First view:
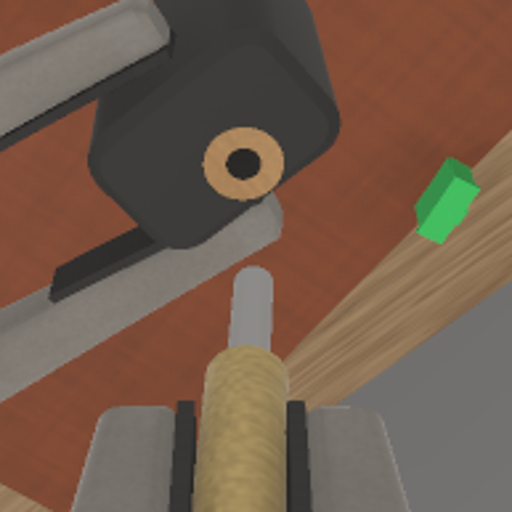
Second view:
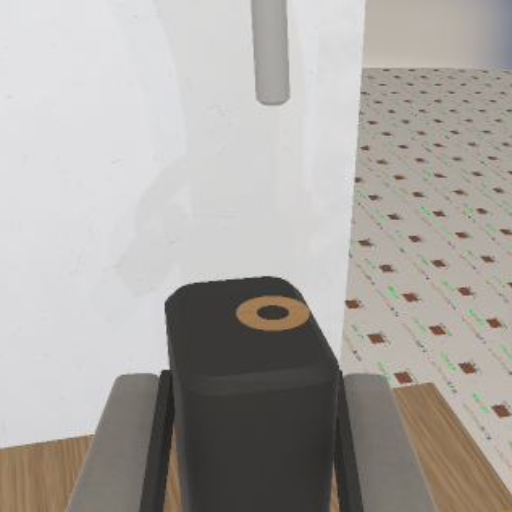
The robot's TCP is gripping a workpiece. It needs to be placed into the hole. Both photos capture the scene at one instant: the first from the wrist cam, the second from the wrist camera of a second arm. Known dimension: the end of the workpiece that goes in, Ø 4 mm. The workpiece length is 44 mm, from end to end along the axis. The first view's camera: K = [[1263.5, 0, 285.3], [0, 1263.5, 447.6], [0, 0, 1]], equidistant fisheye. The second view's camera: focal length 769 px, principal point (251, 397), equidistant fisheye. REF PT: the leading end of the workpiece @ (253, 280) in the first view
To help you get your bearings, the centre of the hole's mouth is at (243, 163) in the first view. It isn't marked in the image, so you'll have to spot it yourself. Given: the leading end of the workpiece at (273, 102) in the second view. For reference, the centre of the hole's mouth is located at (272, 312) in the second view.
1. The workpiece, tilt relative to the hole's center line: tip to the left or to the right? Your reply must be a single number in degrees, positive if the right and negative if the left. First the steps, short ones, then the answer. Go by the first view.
Tip at (253, 280)
30 mm back along its center line: (241, 462)
If it were straight, that would be at (270, 462)
The difference has a component of 28.4 px to the left
At about 12.07 px/mm, that's 28.4 / 12.07 = 2.4 mm
Its rear end leans asin(2.4 / 30) = 5° that way, so its tip points to the right
Final answer: 5
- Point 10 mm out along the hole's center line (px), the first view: (246, 200)
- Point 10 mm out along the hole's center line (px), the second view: (273, 243)
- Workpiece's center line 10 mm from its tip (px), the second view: (269, 20)
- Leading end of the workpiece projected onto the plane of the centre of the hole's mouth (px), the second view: (273, 312)
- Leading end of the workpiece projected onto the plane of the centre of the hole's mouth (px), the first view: (243, 164)
